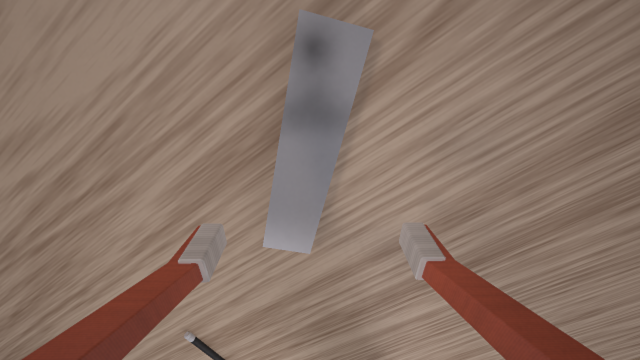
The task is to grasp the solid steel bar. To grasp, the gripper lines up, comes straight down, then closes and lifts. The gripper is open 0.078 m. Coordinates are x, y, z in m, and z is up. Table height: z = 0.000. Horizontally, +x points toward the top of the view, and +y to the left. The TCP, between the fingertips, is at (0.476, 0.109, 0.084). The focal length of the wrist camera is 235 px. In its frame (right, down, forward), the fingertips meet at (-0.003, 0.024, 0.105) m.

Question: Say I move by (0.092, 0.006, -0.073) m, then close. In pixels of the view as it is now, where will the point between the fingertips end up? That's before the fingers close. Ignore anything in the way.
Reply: (299, 7)

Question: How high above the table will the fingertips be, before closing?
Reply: 0.011 m

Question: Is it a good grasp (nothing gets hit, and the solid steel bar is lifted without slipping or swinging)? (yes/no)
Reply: no
